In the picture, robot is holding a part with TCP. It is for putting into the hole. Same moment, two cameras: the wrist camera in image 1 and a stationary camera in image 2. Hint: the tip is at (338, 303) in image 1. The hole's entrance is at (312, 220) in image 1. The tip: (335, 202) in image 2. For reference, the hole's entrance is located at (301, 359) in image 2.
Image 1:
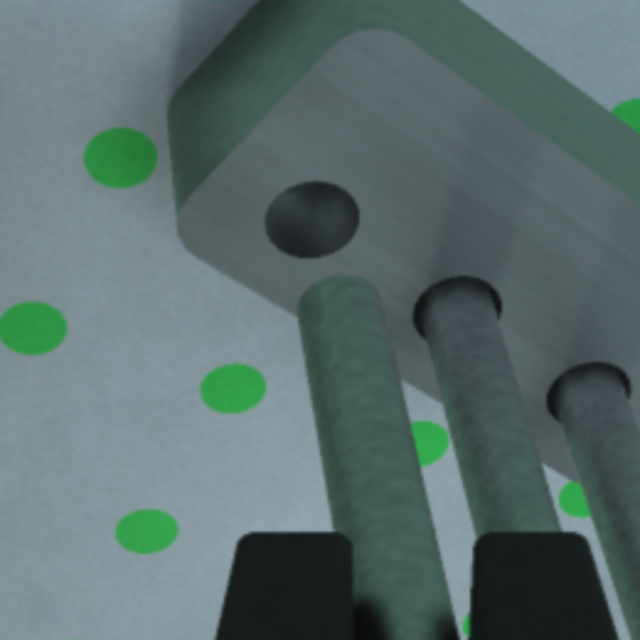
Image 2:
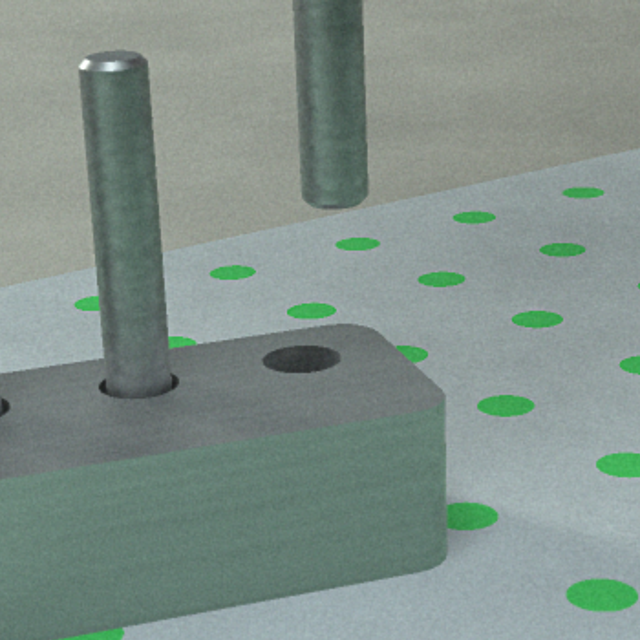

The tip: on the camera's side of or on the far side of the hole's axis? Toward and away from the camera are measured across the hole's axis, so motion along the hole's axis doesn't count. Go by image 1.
Camera's side
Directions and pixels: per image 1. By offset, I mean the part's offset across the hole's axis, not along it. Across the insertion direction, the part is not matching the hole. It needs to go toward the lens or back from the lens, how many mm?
Back from the lens, 5 mm.
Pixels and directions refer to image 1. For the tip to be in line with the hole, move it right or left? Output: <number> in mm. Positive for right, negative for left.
-1
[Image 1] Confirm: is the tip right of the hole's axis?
Yes
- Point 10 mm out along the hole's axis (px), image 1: (325, 287)
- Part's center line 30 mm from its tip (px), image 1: (392, 573)
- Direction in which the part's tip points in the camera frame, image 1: [-0.13, -0.59, 0.80]
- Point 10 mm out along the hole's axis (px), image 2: (297, 273)
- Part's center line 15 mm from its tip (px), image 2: (329, 60)
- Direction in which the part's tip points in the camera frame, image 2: [0.05, 0.92, 0.38]
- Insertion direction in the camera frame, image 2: [0.05, 0.92, 0.38]
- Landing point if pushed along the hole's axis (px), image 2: (341, 366)
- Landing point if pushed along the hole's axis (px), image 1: (313, 174)
